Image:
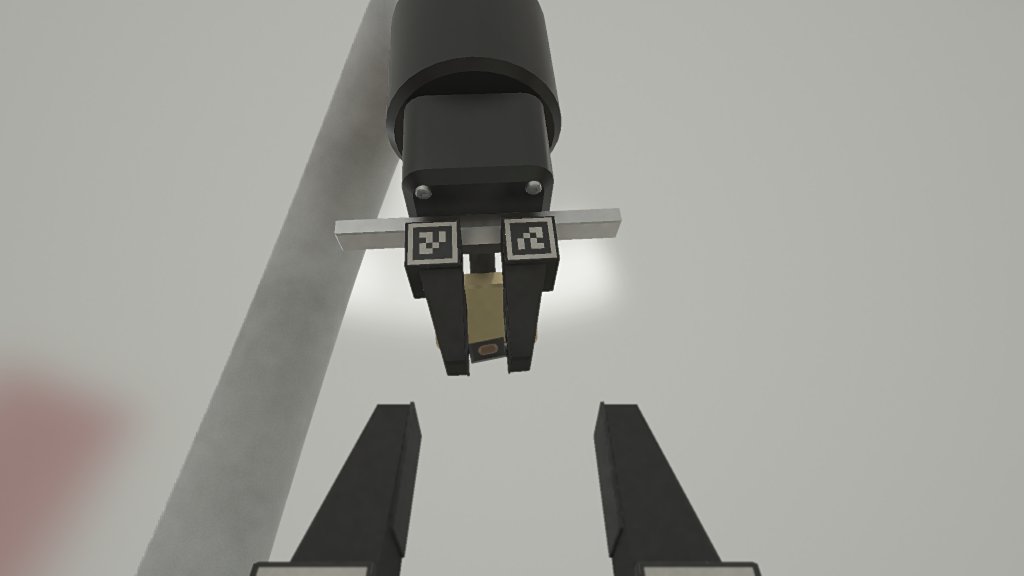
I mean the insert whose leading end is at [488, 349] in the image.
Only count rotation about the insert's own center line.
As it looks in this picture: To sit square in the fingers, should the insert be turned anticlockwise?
No
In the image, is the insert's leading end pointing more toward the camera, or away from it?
Toward
